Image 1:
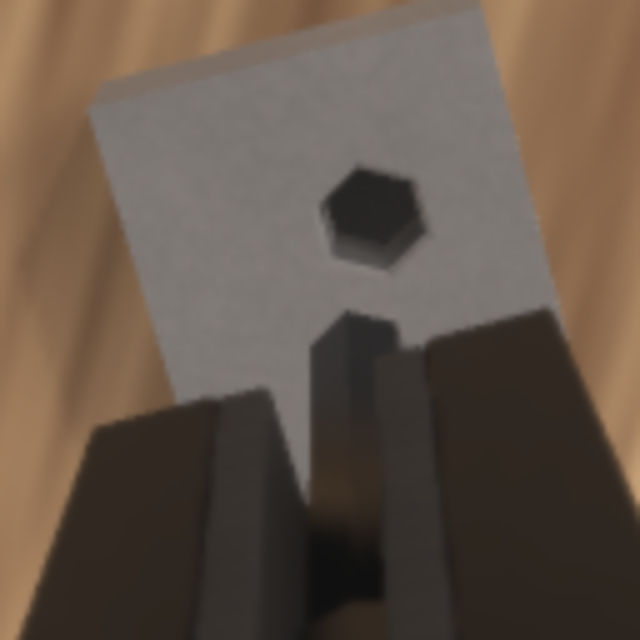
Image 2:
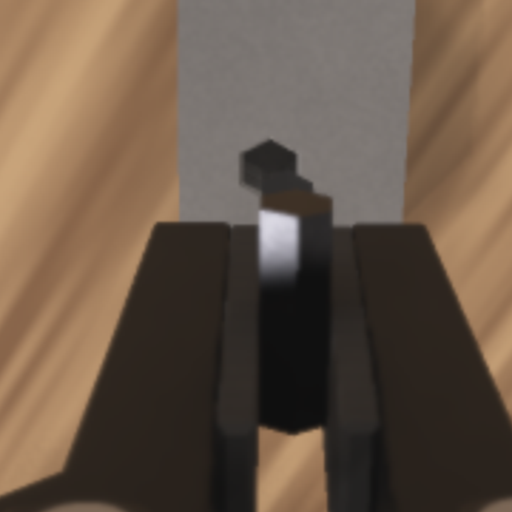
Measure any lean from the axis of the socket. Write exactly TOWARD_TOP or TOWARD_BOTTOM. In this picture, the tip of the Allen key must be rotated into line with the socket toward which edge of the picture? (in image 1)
TOWARD_BOTTOM
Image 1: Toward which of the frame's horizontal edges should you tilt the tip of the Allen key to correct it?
Toward the bottom edge
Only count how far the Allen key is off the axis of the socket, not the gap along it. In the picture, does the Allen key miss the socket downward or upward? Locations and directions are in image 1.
It misses downward in the picture.
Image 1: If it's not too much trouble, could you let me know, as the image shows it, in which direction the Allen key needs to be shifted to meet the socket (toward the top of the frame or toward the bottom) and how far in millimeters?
Toward the top of the frame, 3.4 mm
